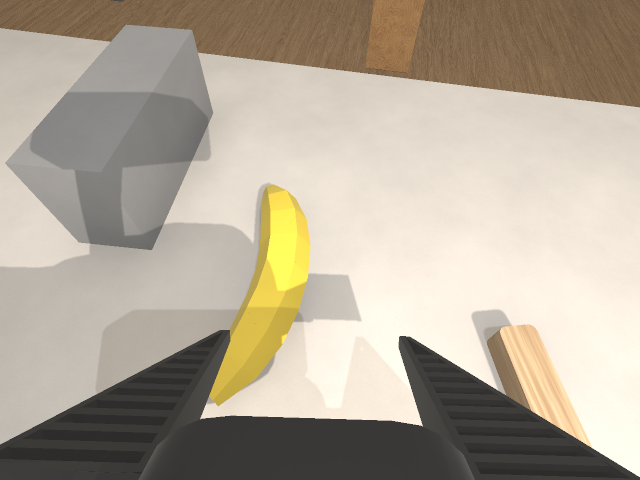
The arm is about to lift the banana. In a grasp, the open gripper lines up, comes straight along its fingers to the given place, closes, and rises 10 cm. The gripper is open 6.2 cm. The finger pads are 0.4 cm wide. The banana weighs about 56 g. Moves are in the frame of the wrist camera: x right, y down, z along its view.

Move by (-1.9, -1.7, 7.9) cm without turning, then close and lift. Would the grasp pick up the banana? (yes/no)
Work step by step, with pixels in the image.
Open fingertips: (230, 270) and (336, 273)
Their height above the table: 0.4 cm
Way in: clear.
The fingers overlap it by 3.6 cm from their tips.
Width at the pads: 3.1 cm
Once gripped, the pads press on it about 10° from head-on.
Weight: about 56 g
Center of mass: (273, 272)
The pads can hold that.
Answer: yes

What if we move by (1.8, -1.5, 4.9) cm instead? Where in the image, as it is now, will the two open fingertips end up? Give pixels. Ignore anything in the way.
(289, 279) and (412, 283)

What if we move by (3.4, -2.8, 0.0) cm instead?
(323, 258) and (491, 264)

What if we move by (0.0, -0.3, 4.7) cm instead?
(253, 305) and (378, 309)

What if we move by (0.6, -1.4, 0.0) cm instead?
(245, 297) and (413, 303)
